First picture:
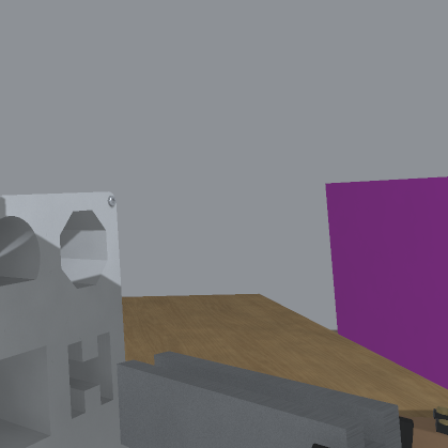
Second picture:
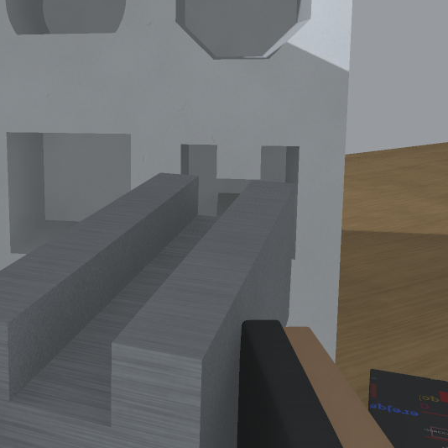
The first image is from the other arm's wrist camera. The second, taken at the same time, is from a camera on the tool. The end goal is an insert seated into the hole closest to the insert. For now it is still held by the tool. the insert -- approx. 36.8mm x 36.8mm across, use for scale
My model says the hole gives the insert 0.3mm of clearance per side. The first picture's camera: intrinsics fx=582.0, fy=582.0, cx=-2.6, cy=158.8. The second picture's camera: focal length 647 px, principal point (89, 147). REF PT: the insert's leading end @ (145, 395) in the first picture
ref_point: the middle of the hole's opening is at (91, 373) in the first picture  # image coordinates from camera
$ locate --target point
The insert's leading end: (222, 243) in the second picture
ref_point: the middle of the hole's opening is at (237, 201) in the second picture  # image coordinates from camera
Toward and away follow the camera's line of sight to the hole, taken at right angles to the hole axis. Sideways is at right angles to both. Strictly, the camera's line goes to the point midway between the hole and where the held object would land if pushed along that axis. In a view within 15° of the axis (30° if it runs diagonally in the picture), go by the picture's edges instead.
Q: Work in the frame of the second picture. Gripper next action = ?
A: Tilt the insert's back end 11° right, pivoting on its tip. Move the insert 4.3 mm right and 3.3 mm up in the image. Then slide it straight in.
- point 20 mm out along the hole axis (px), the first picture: (122, 380)
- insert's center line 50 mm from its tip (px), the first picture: (236, 425)
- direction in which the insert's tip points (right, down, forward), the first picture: [-0.55, 0.09, 0.83]
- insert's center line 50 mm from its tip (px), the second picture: (173, 310)
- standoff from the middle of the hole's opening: 36.0 mm
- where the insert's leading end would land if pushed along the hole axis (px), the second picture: (224, 210)
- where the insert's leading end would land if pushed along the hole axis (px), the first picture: (86, 381)

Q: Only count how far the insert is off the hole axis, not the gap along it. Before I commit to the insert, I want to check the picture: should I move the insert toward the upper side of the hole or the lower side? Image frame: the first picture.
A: Move it toward the upper side in the picture.

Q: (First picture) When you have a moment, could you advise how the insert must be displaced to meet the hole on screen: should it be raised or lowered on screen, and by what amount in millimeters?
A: Raised, 4.6 mm
